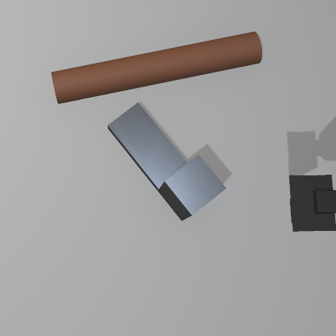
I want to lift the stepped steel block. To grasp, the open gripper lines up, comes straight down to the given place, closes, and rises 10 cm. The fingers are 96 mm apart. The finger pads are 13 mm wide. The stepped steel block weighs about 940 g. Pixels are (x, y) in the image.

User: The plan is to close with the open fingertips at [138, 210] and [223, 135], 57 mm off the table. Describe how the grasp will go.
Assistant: It's held firmly, and lifts cleanly.
